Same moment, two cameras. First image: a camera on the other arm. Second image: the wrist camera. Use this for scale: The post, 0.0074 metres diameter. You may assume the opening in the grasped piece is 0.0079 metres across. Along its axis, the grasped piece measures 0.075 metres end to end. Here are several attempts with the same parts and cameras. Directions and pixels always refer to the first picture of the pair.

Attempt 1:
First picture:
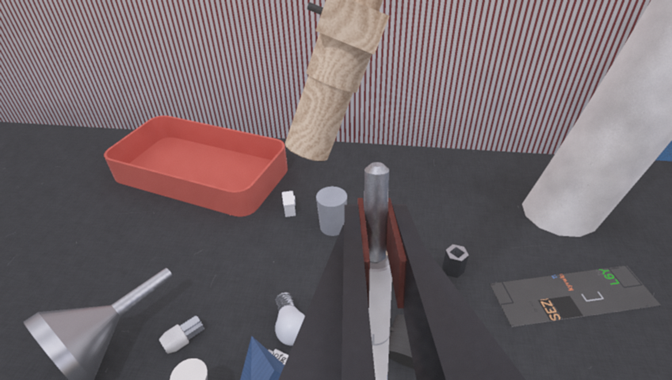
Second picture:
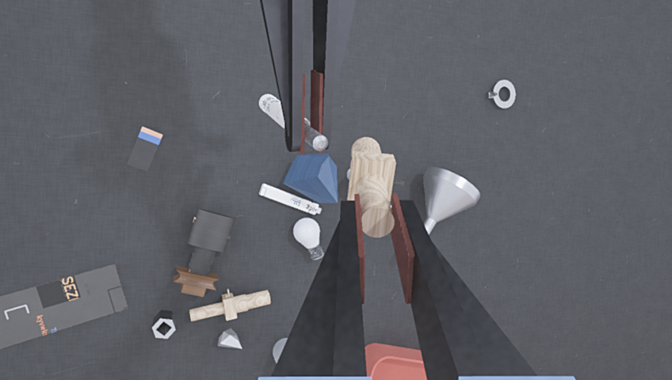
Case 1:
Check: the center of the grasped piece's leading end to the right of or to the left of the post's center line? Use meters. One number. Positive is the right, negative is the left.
-0.0214

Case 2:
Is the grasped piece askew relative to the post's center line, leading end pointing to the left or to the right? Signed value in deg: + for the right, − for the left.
-22

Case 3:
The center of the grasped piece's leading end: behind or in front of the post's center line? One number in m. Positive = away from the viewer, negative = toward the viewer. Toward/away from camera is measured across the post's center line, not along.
+0.0041
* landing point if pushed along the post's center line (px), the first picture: x=306, y=160
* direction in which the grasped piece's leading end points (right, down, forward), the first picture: [-0.35, 0.87, 0.35]
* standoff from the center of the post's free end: 0.0030 m

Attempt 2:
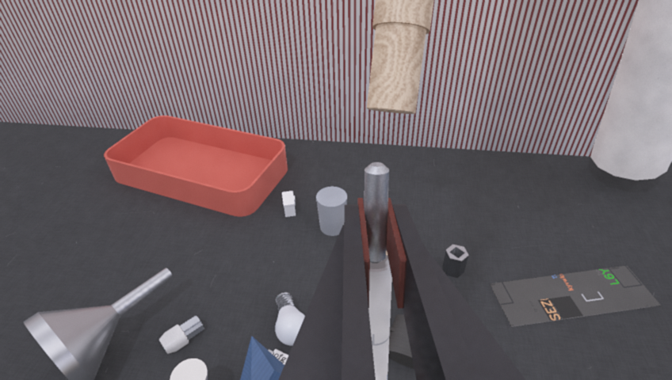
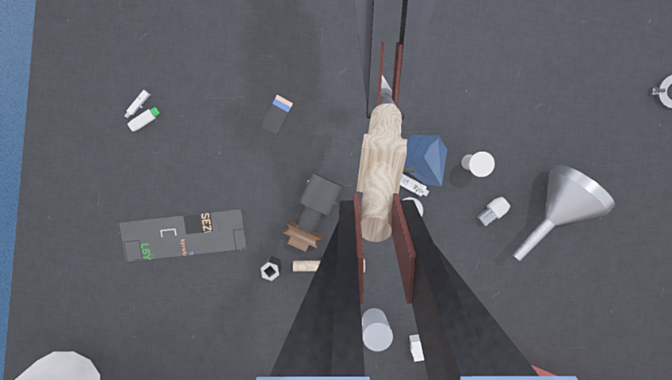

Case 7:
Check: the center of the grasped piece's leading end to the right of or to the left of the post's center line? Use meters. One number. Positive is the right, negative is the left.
+0.0035

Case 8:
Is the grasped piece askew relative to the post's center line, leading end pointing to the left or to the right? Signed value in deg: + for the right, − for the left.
-5

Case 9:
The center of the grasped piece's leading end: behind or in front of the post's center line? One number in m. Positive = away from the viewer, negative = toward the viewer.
-0.0004
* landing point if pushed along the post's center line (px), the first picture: x=388, y=165
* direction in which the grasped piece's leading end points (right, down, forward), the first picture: [-0.11, 0.98, 0.14]
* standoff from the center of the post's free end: 0.0162 m

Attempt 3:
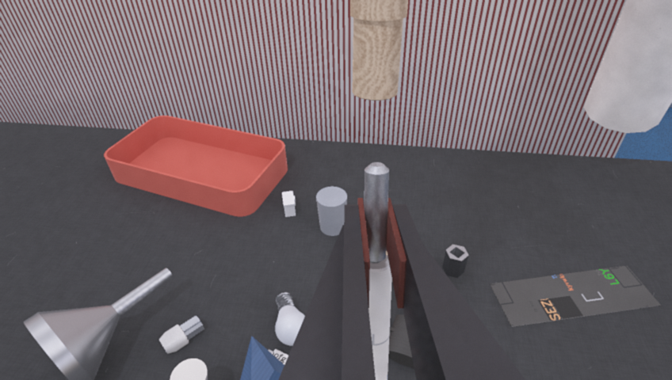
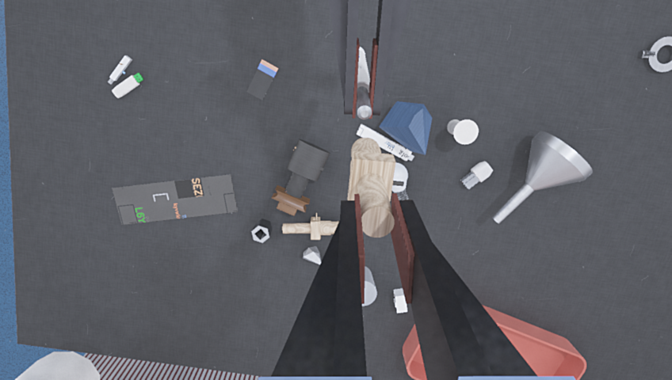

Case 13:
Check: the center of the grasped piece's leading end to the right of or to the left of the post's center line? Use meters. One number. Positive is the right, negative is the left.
-0.0011

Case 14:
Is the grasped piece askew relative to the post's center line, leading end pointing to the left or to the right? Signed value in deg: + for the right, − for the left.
-2

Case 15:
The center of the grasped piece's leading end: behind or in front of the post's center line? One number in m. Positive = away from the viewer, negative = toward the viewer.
+0.0111
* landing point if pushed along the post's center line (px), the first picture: x=373, y=152
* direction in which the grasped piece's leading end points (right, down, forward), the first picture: [0.00, 0.84, 0.54]
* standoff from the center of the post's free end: 0.0192 m

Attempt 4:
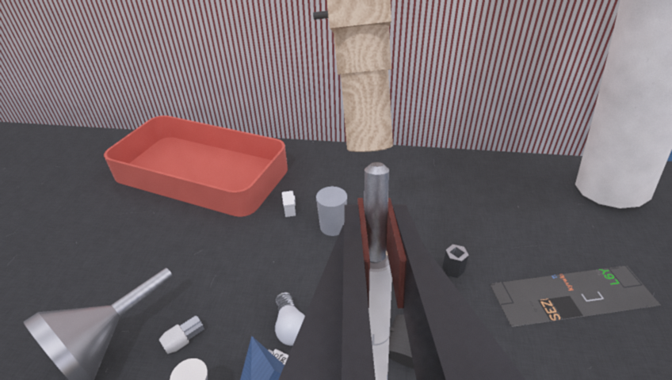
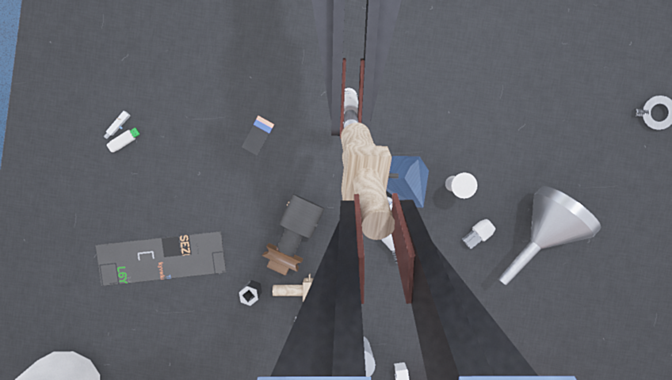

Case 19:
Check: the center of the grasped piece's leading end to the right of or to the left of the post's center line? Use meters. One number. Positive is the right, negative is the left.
-0.0022

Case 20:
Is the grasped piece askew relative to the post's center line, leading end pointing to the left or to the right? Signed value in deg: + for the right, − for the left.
+5

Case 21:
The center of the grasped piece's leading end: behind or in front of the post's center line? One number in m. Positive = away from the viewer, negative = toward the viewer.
+0.0030
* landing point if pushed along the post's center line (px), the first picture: x=369, y=161
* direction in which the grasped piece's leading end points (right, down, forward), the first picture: [0.09, 0.97, 0.24]
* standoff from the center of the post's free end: 0.0042 m

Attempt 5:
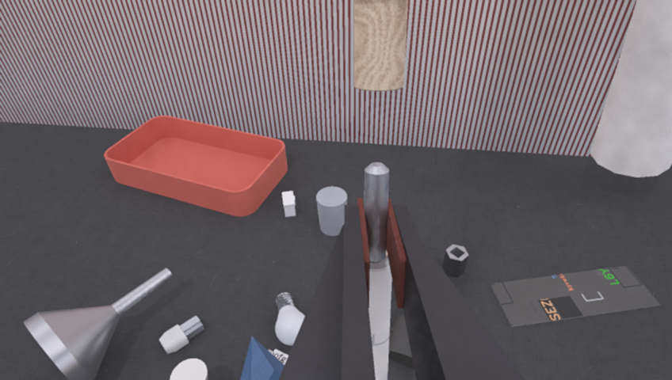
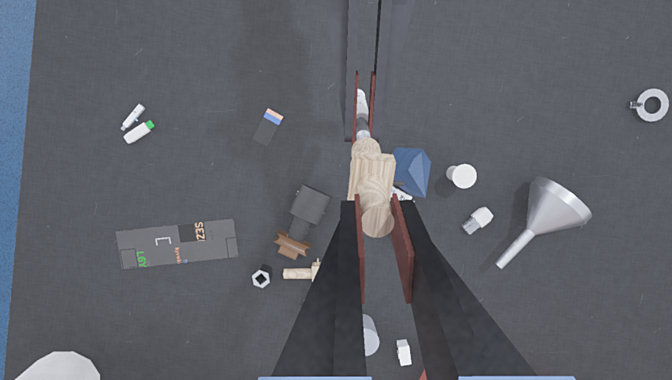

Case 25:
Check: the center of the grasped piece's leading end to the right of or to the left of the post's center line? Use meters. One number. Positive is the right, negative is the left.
0.0000

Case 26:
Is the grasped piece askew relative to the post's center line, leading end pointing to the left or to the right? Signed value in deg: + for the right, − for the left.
0

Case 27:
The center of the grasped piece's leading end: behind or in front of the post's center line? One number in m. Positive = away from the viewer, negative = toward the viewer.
0.0000
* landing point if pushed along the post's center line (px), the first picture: x=377, y=164
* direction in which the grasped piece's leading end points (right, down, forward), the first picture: [0.02, 0.91, 0.40]
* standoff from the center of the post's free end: 0.0230 m

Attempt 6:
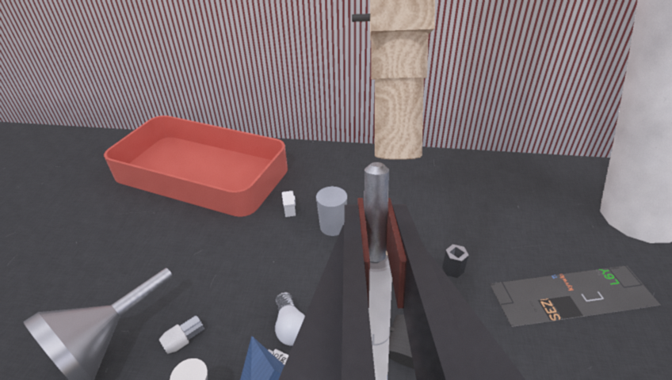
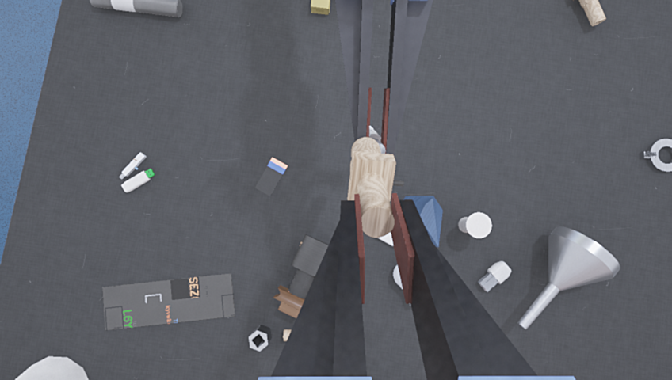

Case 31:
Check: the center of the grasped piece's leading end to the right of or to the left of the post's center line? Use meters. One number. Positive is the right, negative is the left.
+0.0062

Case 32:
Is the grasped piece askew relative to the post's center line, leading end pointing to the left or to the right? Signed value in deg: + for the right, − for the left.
+2
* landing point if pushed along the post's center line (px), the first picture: x=397, y=164
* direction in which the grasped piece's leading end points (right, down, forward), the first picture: [0.02, 0.97, 0.22]
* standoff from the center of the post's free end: 0.0027 m
